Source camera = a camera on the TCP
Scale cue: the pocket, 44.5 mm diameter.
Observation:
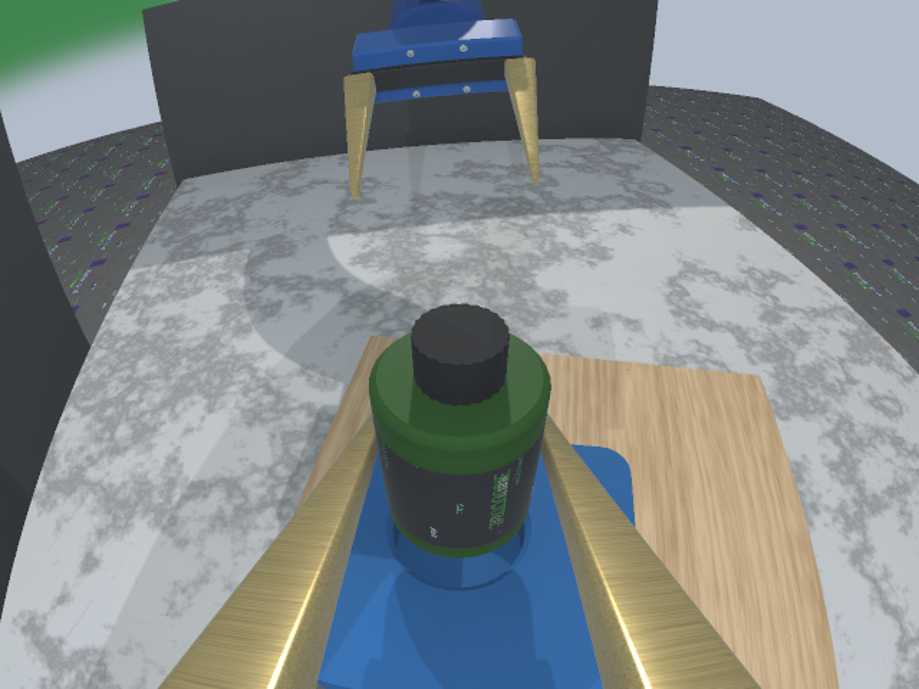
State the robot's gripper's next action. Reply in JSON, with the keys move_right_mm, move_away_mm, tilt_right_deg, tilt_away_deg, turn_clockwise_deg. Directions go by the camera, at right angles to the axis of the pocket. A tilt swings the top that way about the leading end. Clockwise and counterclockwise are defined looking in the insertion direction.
{"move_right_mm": 0.0, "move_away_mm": 0.8, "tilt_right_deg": 0, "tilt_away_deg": 0, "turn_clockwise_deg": 0}
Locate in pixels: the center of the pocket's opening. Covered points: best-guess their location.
(459, 525)
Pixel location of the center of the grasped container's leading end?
(459, 499)
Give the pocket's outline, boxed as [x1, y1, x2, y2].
[392, 472, 525, 585]
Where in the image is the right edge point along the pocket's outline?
(525, 524)
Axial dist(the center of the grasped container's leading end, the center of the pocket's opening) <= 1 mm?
No
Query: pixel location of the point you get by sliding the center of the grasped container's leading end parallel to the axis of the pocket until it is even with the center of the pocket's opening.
(458, 527)
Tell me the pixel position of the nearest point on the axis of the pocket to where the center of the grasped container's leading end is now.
(459, 497)
